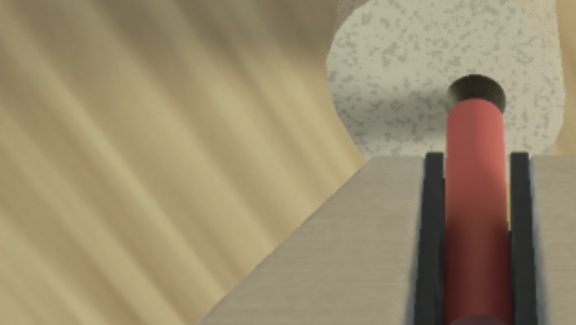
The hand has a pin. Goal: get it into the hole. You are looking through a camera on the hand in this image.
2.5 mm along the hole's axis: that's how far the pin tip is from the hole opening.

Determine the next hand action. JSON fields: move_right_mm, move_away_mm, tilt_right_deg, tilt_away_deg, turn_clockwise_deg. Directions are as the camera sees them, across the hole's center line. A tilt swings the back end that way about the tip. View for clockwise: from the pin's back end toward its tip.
{"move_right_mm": 0.0, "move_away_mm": -1.2, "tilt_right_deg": -1, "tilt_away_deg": -3, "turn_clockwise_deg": 0}
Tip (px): (475, 123)
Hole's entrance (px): (475, 101)
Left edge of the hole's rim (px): (444, 101)
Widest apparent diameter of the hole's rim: 62 px
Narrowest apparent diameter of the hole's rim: 54 px
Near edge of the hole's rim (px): (475, 74)
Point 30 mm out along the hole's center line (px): (473, 269)
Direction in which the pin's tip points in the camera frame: [-0.01, -0.57, 0.82]
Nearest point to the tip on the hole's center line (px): (475, 113)
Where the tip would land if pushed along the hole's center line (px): (475, 111)
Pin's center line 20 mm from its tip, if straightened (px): (473, 232)
